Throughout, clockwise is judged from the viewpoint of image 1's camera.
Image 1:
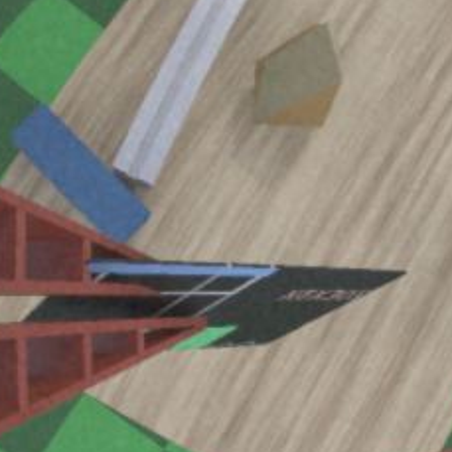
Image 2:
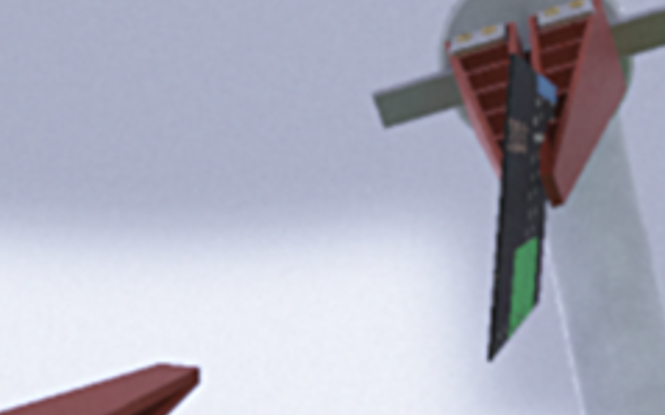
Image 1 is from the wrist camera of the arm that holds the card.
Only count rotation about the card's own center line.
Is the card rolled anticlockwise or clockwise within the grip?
Anticlockwise
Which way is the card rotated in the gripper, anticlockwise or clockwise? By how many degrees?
Anticlockwise, 20.1 degrees
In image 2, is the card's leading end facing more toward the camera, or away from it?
Toward
